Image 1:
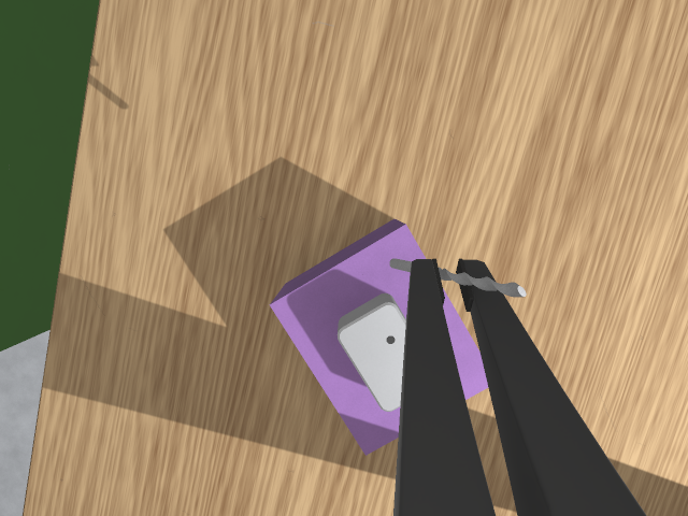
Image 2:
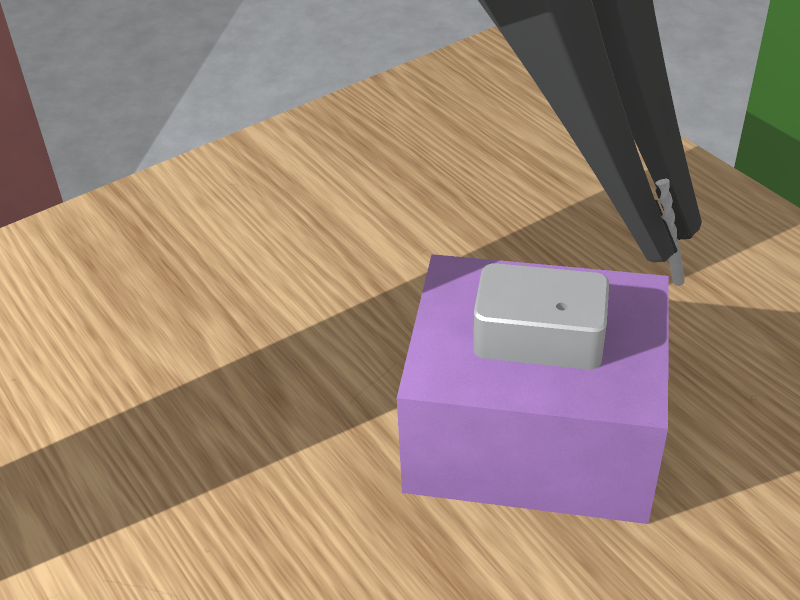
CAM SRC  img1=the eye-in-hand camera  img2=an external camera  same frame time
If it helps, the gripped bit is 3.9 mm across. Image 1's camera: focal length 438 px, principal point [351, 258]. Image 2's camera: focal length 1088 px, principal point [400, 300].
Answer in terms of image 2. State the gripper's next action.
Tilt the gripped bit's tail end 10° to the right and 23° further from the camera, pivoting on its leading end. Move the gripped bit 38.9 mm to the left and 17.2 mm further from the camera. Then push it straight in.
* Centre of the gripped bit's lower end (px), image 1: [393, 263]
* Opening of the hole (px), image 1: [390, 339]
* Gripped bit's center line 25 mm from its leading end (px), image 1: [431, 271]
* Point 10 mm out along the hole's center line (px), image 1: [392, 347]
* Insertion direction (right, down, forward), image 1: [0.00, -0.14, 0.99]
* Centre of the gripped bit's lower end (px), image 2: [678, 281]
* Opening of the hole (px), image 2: [561, 306]
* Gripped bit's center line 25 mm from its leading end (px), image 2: [672, 246]
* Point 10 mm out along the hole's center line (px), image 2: [563, 286]
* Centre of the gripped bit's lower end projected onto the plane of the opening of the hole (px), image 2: [664, 354]
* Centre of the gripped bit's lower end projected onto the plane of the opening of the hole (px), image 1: [385, 251]
